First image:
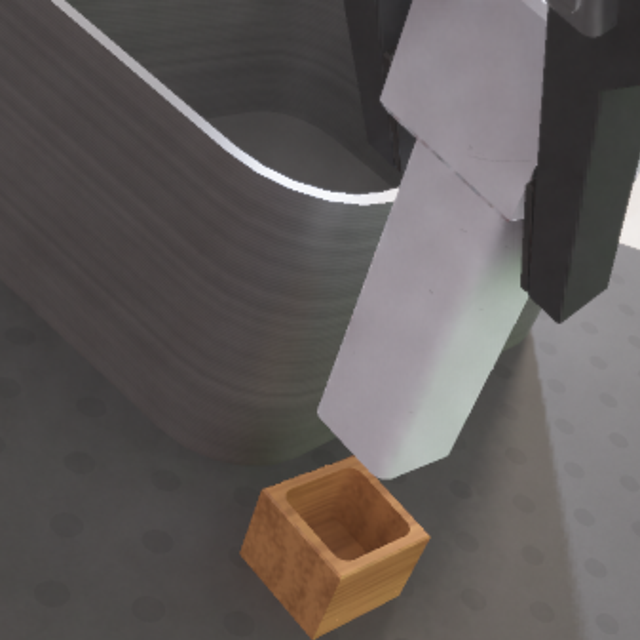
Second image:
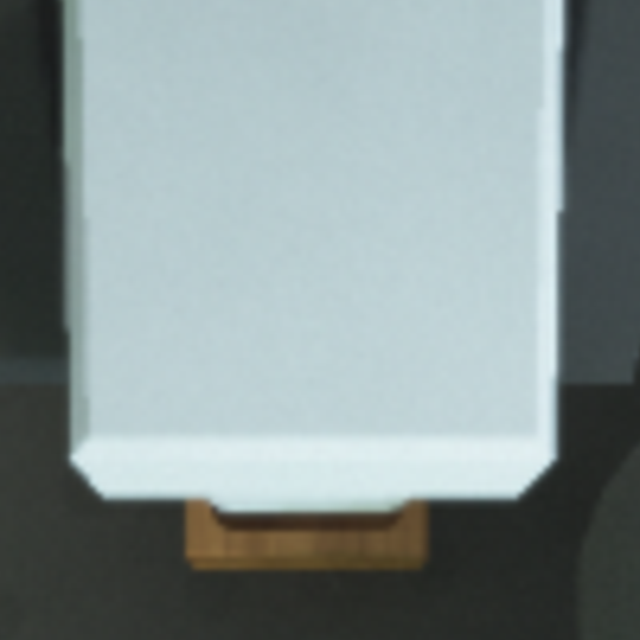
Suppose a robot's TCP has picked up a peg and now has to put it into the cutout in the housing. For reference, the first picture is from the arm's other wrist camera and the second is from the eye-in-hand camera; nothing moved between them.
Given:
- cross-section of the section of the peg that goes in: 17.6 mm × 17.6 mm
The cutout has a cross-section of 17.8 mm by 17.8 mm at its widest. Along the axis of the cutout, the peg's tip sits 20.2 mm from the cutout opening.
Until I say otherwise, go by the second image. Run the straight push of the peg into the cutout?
Yes. It's lined up and straight, so push it straight in.
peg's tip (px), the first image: (384, 431)
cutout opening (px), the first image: (348, 512)
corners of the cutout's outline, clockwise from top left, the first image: (279, 492), (354, 464), (415, 531), (342, 564)
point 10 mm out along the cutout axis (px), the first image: (366, 474)
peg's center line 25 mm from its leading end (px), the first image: (437, 309)
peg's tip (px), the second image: (307, 399)
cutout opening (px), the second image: (307, 429)
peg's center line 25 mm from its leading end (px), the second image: (308, 350)
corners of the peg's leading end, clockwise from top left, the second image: (198, 285), (416, 285), (414, 511), (200, 511)
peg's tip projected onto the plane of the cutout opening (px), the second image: (307, 430)
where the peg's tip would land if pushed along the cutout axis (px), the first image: (348, 512)
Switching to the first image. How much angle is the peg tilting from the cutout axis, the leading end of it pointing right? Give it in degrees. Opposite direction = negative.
0.2
